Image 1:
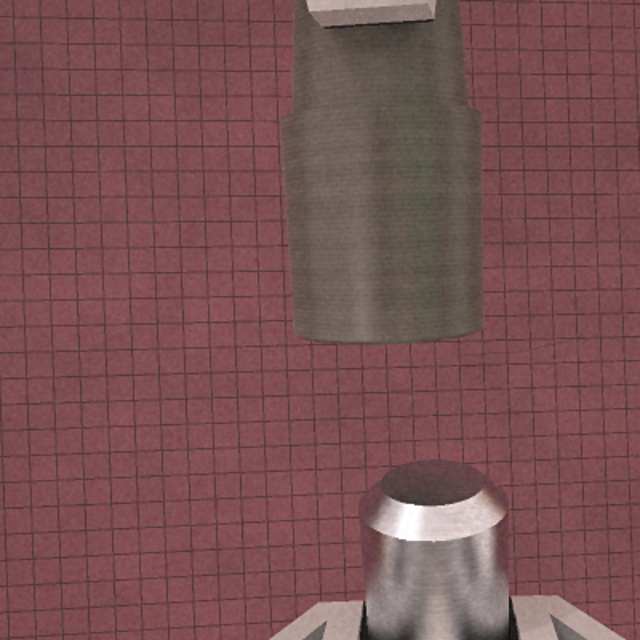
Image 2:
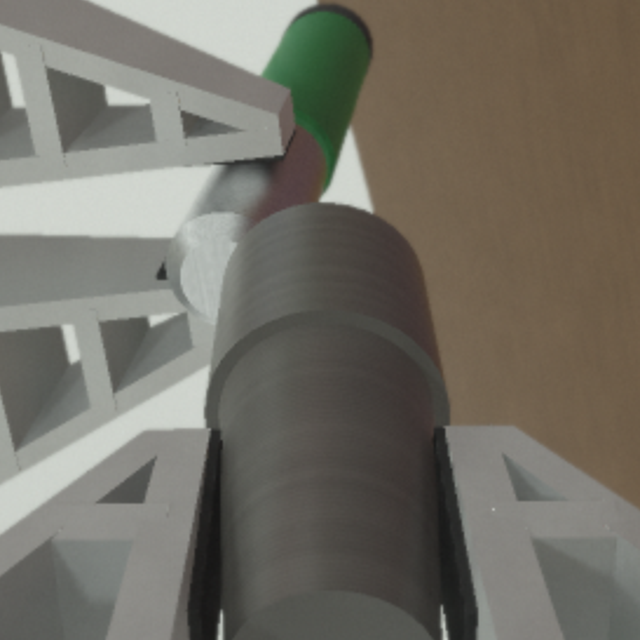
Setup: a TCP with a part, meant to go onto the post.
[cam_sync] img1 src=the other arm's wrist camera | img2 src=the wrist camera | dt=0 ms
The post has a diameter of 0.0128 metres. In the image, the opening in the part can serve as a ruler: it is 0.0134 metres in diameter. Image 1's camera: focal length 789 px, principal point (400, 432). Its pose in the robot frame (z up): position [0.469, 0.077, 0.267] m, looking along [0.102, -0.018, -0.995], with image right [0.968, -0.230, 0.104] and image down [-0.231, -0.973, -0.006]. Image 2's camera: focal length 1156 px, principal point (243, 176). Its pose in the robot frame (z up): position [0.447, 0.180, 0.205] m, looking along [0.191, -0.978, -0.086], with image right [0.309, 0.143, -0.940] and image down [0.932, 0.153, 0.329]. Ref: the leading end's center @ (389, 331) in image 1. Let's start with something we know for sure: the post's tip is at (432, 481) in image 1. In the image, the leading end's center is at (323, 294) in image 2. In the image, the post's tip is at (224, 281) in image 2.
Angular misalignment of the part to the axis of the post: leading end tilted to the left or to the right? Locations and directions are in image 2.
Left
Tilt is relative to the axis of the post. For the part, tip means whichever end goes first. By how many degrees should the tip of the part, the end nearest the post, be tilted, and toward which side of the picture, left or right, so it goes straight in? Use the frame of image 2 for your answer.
8° to the right
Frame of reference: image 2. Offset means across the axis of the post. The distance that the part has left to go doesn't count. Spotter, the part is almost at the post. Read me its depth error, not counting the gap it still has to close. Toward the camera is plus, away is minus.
+8.1 mm
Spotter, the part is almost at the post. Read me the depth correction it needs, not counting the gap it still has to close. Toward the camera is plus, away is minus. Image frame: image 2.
-8.1 mm
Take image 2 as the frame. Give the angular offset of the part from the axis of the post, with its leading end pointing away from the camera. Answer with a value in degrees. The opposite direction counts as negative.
3
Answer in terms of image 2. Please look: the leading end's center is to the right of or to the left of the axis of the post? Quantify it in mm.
8.9 mm right
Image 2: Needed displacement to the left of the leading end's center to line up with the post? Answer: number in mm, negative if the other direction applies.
8.9
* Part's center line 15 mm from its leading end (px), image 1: (382, 161)
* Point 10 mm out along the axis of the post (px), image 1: (428, 368)
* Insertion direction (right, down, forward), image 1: [0.05, 0.92, 0.38]
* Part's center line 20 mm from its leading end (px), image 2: (326, 430)
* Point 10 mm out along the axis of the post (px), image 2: (201, 332)
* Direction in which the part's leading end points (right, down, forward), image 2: [0.05, -0.38, 0.92]
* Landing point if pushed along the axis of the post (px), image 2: (337, 243)
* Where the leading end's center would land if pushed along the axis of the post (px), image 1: (394, 430)
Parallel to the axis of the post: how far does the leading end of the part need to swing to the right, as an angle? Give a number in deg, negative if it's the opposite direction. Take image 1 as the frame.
1
